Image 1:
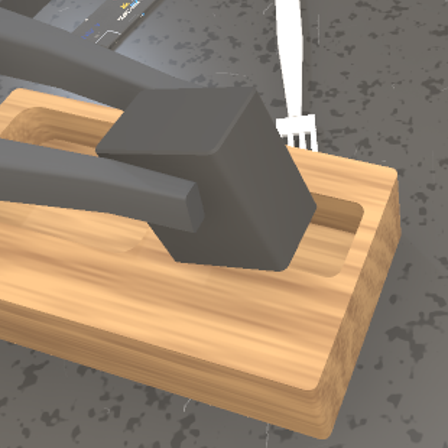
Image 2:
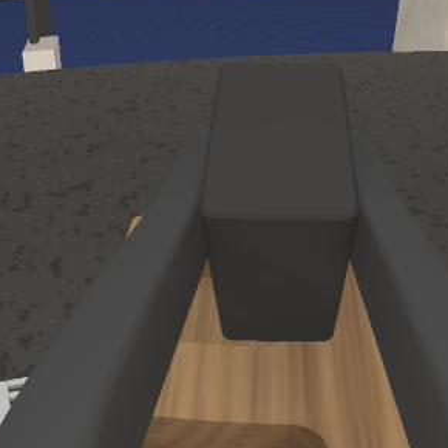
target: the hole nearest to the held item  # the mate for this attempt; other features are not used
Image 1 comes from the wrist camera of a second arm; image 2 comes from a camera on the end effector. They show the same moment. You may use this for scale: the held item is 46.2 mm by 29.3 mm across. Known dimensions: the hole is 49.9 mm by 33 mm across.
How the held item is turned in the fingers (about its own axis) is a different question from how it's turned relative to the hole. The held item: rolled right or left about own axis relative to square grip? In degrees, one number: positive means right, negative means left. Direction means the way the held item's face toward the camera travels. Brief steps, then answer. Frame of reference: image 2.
Across its lower end, its midline runs from (229, 267) to (327, 268)
Square in the fingers, that would run from (229, 267) to (327, 268)
So it's rolled about 0°
So: 0
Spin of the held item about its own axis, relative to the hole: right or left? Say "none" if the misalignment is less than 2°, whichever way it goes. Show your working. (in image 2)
Across its lower end, its midline runs from (229, 267) to (327, 268)
Matched to the hole, that would run from (229, 267) to (327, 268)
So it's rolled about 0°
So: none
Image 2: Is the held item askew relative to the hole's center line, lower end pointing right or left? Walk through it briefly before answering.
Lower end at (278, 268)
50 mm back along its center line: (280, 141)
If it were straight, that would be at (291, 106)
The difference has a component of 12.3 px left
At about 4.5 px/mm, that's 12.3 / 4.5 = 2.7 mm
Its top leans asin(2.7 / 50) = 3° that way, so its lower end points right
So: right
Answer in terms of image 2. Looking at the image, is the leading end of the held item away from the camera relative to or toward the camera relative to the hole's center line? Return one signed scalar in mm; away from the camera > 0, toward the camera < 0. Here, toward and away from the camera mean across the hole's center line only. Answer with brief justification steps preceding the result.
Image 2: lower end at (278, 268), hole at (225, 282)
Image 1: lower end at (246, 233), hole at (288, 225)
Let g be the gap along the axis, d the offset away from image 2's camera, and s the offset to the right in image 2
s ≈ 15.3 mm
In image 2 it looks 4.2 mm out along the axis: 0.72 g + 0.69 d - 0.04 s = 4.2
In image 1 it looks 1.0 mm out along the axis: 0.58 g - 0.44 d - 0.68 s = 1.0
Solving: g = 13.9 mm, d = -7.6 mm
So: -7.6
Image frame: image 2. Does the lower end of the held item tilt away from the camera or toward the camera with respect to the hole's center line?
away
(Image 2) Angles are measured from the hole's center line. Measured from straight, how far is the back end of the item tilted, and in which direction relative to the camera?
16°, toward the camera
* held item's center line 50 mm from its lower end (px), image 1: (180, 127)
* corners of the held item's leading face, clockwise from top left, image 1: (212, 201), (317, 206), (285, 271), (175, 261)
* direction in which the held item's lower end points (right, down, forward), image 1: [0.30, 0.75, 0.59]
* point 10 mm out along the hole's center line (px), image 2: (225, 258)
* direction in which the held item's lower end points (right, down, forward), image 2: [-0.01, 0.70, 0.71]
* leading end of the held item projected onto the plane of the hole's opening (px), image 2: (275, 302)
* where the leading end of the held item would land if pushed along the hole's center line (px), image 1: (253, 255)
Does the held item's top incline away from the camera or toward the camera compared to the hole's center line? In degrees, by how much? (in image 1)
away, 12°
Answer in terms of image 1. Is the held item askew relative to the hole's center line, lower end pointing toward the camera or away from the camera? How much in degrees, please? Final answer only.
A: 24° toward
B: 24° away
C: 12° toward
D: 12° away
C
